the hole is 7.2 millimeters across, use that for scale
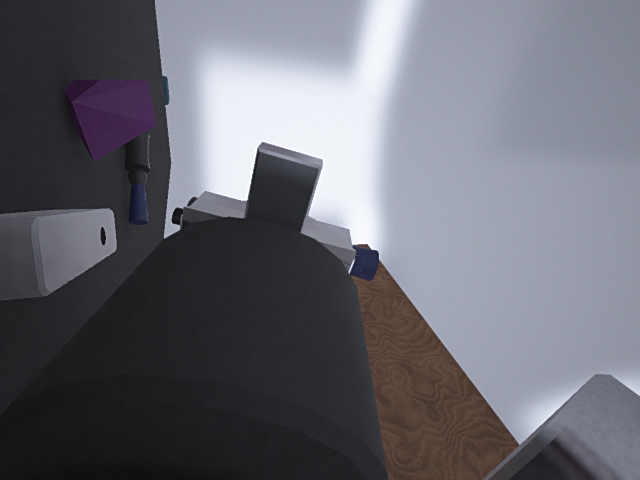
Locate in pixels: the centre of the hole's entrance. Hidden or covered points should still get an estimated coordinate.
(103,236)

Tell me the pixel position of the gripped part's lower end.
(174,215)

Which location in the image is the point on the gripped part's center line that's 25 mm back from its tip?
(239,231)

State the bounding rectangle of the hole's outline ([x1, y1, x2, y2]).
[100, 226, 105, 245]

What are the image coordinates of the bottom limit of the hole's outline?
(103,245)

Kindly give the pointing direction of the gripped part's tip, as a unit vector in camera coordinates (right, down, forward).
[-0.96, -0.25, -0.13]

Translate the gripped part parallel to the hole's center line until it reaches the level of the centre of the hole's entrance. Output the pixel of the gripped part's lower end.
(96,217)

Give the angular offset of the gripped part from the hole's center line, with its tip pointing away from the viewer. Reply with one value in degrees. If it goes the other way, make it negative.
+14

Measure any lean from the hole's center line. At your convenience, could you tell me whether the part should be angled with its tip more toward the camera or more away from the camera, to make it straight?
Toward

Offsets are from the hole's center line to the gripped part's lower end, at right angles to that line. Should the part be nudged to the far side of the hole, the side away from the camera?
Yes

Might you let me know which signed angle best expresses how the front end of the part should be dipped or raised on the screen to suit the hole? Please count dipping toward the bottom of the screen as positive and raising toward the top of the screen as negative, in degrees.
+17°
